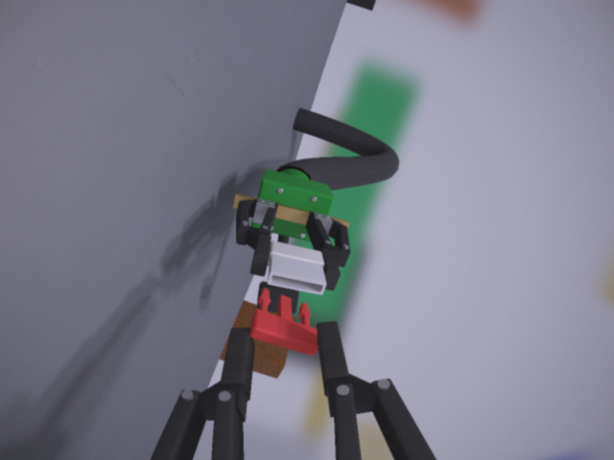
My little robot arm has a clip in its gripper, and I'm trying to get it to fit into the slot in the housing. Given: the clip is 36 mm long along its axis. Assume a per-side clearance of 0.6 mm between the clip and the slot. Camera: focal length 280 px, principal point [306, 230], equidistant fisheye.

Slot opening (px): [297, 284]
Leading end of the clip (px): [284, 298]
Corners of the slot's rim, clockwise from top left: [272, 274], [323, 285], [320, 292], [270, 282]
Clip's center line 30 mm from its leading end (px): [285, 335]
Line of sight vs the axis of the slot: 35 deg
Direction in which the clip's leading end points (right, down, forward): [-0.08, -0.39, 0.92]
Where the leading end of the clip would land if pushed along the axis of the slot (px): [284, 289]

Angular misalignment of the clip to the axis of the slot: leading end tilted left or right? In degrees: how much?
0 deg

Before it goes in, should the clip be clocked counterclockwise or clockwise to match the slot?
counterclockwise

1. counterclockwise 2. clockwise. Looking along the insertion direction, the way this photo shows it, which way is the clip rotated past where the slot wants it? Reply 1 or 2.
2

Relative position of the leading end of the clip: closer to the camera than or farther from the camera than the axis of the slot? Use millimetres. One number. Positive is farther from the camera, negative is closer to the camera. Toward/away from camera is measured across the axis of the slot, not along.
4

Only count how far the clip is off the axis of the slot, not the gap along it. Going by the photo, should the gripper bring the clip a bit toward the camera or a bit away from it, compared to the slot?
A bit toward the camera, 4 mm.

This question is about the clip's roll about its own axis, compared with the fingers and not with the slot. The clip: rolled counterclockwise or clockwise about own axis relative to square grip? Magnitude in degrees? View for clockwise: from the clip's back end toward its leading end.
Clockwise, 30 deg

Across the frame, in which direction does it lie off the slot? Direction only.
left

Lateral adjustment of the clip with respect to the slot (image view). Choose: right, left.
Right
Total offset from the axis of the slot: 8 mm
